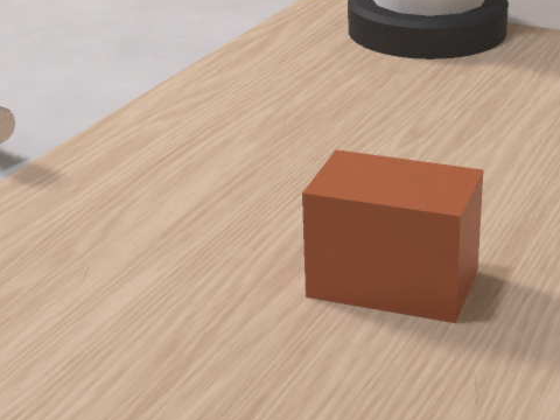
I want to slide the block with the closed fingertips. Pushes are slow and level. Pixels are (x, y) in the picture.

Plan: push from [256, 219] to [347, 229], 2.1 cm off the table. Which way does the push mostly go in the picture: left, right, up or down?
right

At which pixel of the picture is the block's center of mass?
[393, 234]

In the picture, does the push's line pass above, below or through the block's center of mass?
Through it

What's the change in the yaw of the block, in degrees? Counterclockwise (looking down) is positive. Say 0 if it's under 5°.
0
